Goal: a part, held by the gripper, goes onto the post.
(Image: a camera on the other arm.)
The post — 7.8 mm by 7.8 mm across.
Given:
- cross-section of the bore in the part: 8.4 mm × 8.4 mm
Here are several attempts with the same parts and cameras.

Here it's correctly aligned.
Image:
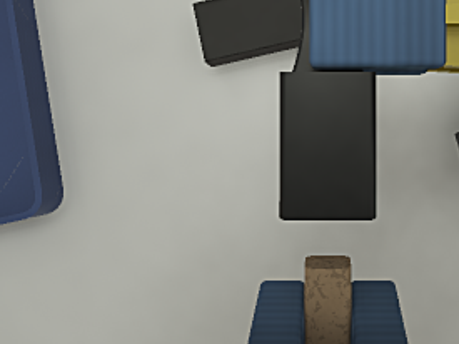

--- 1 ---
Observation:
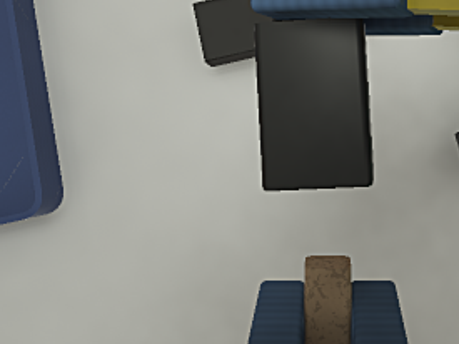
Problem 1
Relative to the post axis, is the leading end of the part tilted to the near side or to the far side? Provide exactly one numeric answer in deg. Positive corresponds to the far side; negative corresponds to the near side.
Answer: 0

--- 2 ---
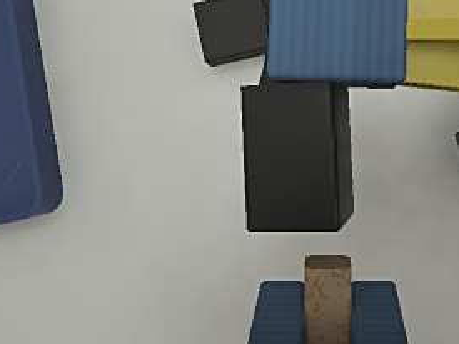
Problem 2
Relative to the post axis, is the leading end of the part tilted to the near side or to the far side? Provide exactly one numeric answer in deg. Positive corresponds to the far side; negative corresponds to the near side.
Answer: 0

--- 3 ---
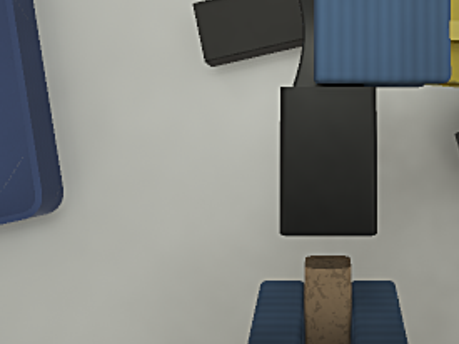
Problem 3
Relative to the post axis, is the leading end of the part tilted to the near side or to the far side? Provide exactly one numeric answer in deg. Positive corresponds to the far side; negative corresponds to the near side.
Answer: 0

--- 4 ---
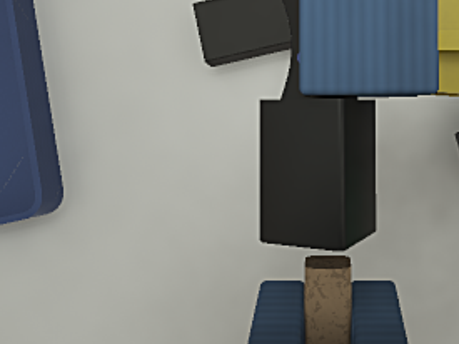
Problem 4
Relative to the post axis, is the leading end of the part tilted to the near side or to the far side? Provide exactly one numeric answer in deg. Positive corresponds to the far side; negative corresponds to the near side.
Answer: 0

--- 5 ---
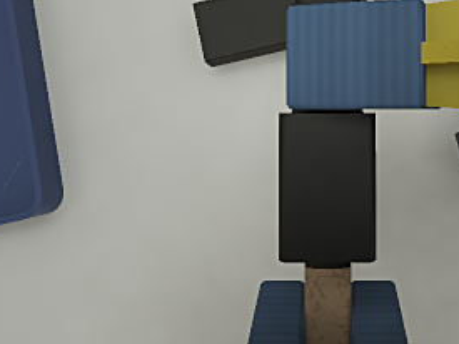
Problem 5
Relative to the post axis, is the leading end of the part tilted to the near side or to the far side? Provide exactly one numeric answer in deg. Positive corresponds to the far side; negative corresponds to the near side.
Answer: 0

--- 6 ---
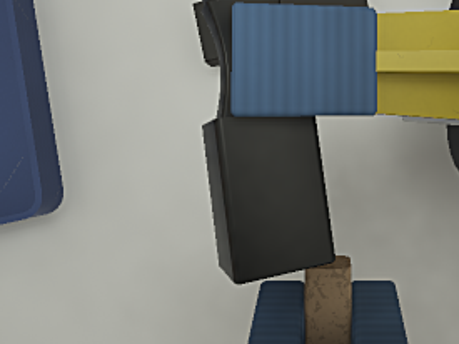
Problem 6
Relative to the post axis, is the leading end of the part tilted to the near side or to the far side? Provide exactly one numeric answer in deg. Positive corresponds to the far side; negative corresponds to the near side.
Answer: -3

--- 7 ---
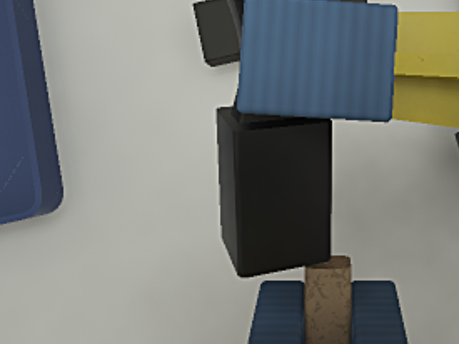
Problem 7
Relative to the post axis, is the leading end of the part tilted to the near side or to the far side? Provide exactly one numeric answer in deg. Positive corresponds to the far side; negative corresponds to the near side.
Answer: 14
